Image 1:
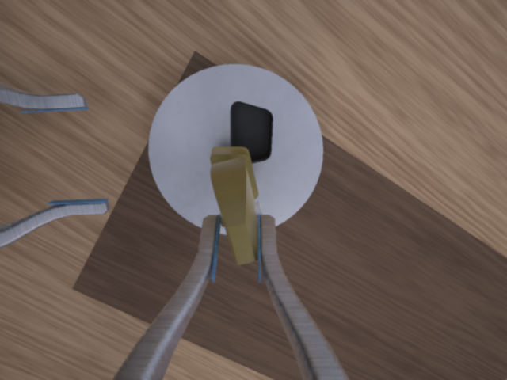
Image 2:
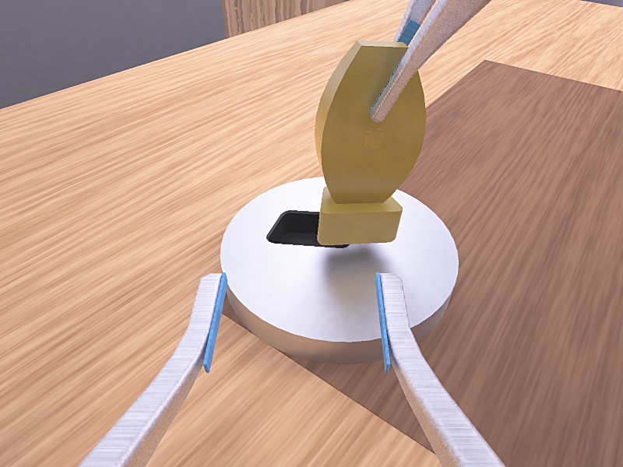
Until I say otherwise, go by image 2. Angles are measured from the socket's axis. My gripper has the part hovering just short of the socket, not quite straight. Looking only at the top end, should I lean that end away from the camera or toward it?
Toward the camera.
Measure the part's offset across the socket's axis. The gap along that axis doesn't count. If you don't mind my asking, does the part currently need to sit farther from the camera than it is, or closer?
farther
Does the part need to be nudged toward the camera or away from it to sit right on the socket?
Away from it
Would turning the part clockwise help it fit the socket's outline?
Yes.
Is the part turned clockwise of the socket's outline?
No.
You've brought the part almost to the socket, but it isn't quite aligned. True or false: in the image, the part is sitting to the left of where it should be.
False
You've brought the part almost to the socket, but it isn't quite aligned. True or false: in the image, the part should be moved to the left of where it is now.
True
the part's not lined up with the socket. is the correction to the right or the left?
to the left
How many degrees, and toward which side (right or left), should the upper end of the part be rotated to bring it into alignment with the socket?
3° to the left
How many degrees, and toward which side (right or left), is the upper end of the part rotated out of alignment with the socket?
3° to the right
